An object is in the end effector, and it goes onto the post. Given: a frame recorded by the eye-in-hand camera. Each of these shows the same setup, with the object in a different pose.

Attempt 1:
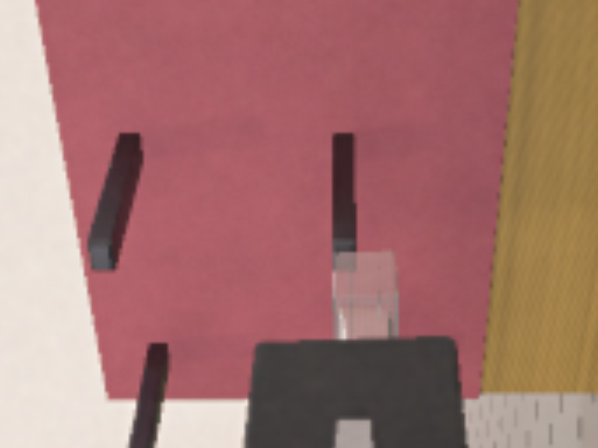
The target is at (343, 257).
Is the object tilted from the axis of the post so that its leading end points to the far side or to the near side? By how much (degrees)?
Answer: 7° to the far side
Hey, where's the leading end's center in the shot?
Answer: (365, 284)
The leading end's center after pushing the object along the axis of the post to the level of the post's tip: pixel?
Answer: (364, 257)

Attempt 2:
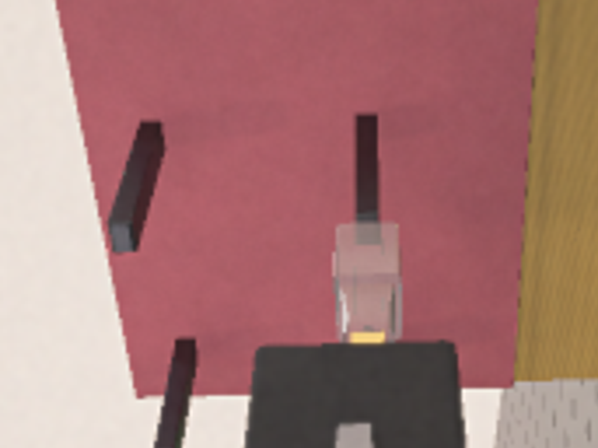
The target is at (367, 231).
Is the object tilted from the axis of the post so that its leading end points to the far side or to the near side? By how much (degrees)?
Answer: 0°
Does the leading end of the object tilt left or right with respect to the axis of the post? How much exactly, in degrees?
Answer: 0°
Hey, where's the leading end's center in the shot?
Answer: (368, 254)
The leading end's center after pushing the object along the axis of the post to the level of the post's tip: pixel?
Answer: (367, 231)

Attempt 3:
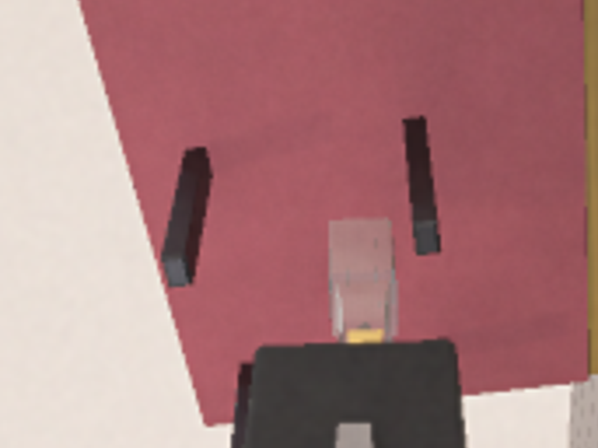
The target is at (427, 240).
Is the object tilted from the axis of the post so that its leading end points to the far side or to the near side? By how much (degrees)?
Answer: 0°
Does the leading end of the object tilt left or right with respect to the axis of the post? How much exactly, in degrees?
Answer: 1° left
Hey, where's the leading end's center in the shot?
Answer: (360, 250)
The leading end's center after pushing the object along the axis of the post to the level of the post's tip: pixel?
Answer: (360, 249)

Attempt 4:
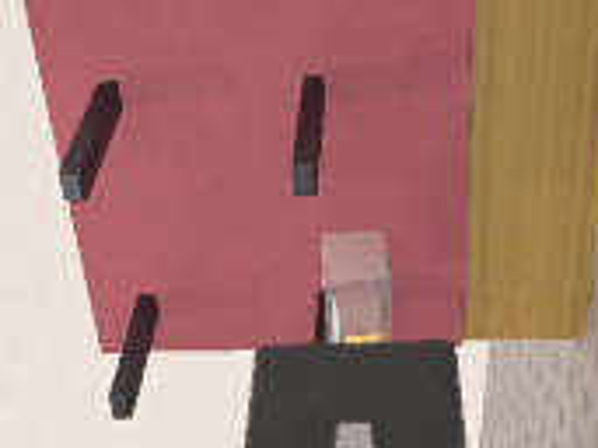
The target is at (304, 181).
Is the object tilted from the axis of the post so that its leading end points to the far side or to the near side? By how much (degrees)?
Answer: 2° to the far side
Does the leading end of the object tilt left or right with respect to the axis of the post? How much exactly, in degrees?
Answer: 4° left
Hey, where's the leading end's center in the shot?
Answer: (353, 263)
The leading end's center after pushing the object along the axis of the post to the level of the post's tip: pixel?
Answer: (356, 197)

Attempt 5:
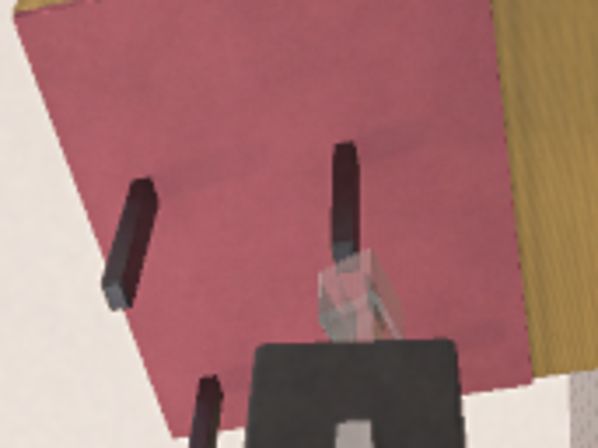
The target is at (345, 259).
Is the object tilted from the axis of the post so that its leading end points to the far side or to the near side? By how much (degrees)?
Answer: 6° to the far side
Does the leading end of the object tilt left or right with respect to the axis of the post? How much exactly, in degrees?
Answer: 1° left
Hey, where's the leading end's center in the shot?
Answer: (360, 289)
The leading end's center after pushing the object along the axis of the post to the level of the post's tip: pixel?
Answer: (360, 257)

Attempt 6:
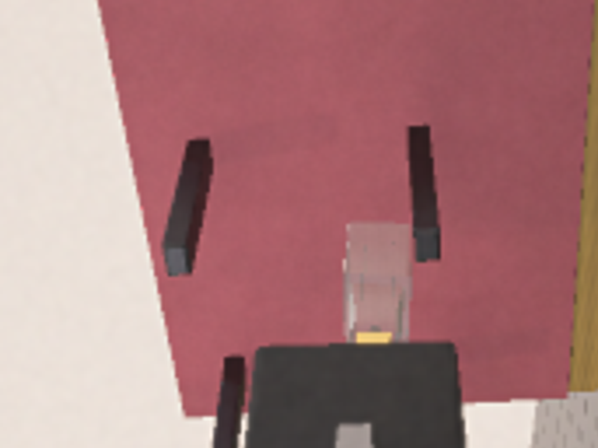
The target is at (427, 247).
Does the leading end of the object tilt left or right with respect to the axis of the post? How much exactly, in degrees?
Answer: 2° right
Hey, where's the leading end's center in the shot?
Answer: (379, 254)
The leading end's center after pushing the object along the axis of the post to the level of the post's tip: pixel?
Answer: (379, 249)

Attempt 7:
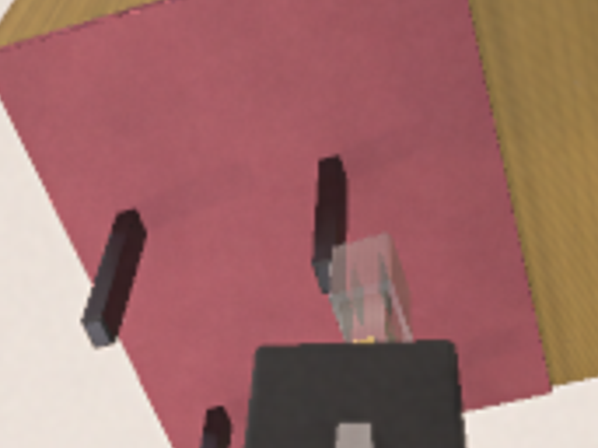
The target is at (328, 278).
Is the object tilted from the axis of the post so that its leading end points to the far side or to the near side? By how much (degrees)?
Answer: 2° to the far side
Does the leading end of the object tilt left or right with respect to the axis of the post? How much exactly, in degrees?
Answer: 1° right
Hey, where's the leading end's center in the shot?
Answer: (371, 270)
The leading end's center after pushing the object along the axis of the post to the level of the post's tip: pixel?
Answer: (371, 269)

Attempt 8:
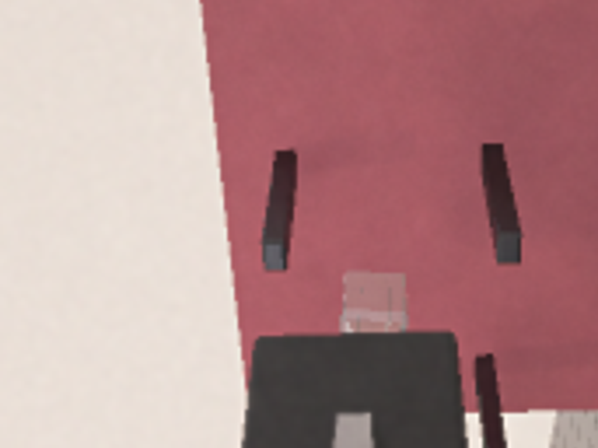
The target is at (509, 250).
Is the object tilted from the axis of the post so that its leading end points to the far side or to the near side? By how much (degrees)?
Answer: 7° to the far side
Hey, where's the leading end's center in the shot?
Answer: (374, 305)
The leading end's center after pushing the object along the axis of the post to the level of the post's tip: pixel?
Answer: (374, 263)
